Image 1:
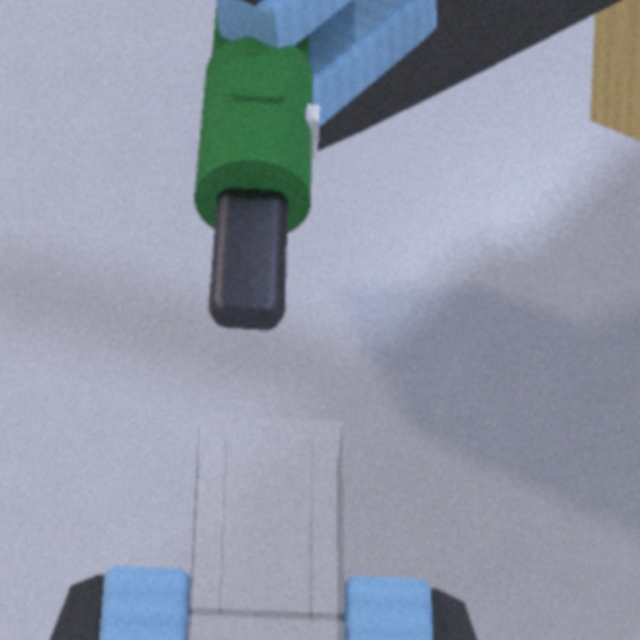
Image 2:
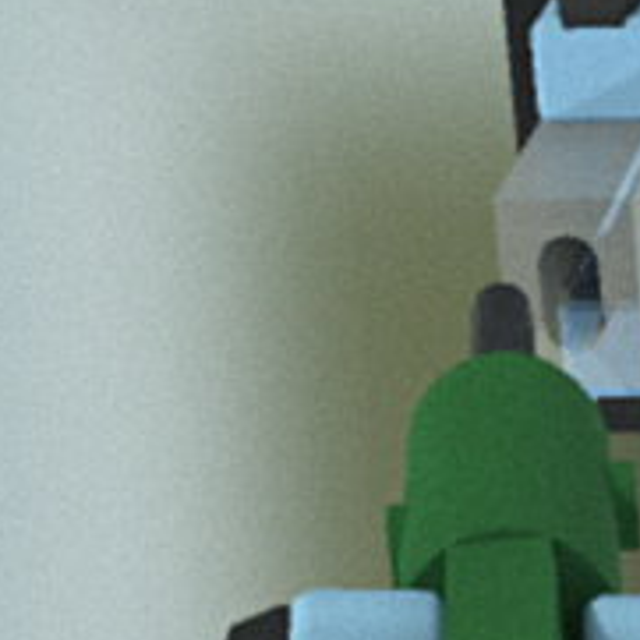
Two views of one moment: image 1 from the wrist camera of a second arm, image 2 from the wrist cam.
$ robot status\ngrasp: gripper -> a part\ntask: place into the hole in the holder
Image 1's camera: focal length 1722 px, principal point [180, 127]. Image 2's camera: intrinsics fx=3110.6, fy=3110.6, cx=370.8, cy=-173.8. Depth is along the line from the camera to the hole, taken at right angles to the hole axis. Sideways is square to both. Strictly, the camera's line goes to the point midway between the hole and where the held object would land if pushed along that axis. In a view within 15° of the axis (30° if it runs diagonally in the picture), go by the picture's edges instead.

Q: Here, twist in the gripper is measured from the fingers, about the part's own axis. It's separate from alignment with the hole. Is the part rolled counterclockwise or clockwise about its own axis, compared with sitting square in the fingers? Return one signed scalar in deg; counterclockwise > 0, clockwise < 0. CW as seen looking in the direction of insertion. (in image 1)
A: 7.6

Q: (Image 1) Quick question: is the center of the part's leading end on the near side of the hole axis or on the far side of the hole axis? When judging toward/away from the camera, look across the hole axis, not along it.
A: Near side

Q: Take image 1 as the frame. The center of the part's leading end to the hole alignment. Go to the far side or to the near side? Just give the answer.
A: Far side

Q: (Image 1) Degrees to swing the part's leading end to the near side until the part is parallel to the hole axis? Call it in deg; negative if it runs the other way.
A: -12.4

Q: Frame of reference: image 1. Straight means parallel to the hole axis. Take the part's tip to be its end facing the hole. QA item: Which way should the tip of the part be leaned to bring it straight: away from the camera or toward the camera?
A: The tip should be leaned 12.4° away from the camera.

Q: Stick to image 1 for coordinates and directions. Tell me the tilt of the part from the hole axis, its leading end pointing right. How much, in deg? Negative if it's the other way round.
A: -0.9

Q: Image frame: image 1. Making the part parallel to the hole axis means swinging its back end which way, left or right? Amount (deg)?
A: Left, 0.9 degrees
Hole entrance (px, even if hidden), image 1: [268, 442]
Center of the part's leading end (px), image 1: [246, 318]
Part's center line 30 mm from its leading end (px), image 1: [258, 90]
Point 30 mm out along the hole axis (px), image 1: [274, 138]
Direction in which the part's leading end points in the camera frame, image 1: [-0.07, 0.63, -0.77]
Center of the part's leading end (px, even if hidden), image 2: [505, 333]
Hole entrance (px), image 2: [571, 294]
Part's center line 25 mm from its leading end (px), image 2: [509, 561]
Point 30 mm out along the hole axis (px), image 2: [447, 543]
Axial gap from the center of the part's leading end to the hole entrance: 0.0104 m
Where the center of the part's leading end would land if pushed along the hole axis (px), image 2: [545, 258]
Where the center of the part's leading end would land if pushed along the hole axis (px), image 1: [242, 433]
